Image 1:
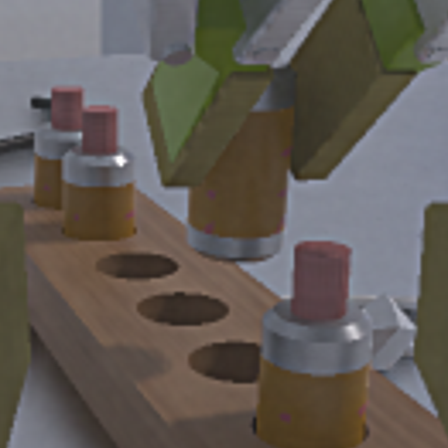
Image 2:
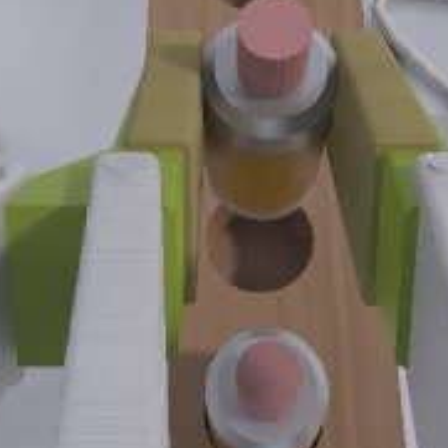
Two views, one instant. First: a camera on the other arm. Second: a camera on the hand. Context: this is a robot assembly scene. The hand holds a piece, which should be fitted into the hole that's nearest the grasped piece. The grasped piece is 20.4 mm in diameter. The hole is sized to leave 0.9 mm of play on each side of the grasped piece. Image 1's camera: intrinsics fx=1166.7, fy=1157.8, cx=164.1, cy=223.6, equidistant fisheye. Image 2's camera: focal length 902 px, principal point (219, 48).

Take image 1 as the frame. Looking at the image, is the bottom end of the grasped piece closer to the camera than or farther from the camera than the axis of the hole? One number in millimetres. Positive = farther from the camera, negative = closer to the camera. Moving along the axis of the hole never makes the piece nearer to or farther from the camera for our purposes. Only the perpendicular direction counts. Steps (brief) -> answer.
Image 1: leading end at (234, 250), hole at (239, 361)
Image 2: leading end at (261, 169), hole at (259, 238)
Let g be the gap along the axis, d the offset away from image 1's camera, and s the offset to the right in image 1
s ≈ -2.1 mm
In image 1 it looks 23.4 mm out along the axis: 0.92 g + 0.4 d = 23.4
In image 2 it looks 12.4 mm out along the axis: 0.32 g + 0.89 d - 0.33 s = 12.4
Solving: g = 23.4 mm, d = 4.8 mm
So: 4.8
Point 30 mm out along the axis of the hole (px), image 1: (245, 227)
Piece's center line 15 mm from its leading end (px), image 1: (238, 182)
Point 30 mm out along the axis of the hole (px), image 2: (262, 182)
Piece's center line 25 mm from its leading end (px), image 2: (266, 112)
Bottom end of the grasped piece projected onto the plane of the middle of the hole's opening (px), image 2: (259, 214)
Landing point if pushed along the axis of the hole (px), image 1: (230, 352)
